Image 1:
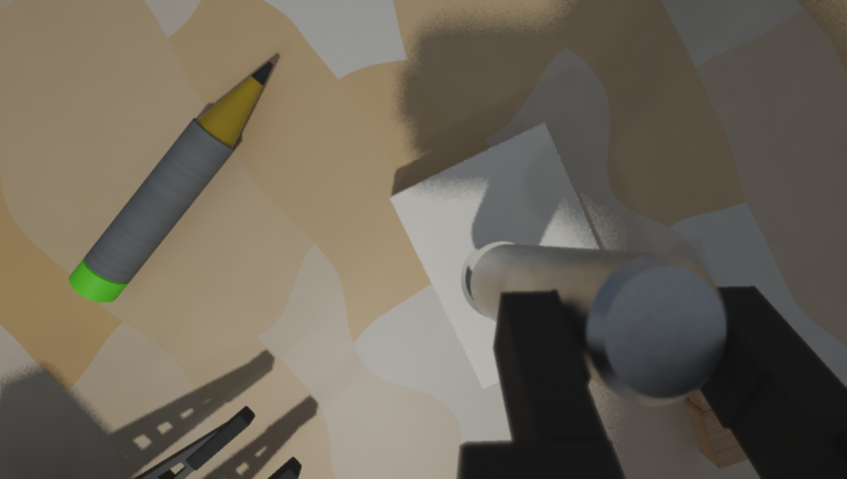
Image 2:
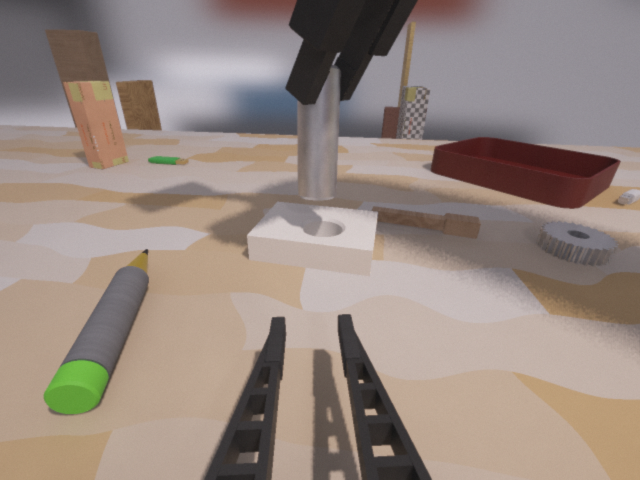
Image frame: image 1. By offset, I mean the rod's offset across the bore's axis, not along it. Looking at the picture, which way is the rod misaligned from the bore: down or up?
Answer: Up

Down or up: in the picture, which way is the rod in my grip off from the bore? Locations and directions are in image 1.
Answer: up

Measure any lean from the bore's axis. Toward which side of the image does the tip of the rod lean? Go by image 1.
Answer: Left

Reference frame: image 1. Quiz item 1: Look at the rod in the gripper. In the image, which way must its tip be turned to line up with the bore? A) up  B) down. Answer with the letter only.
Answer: A

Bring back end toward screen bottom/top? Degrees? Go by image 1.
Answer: Toward screen bottom, 6°

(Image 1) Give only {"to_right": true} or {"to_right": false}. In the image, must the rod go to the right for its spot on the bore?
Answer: {"to_right": true}

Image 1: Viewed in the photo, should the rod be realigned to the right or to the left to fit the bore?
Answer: Right
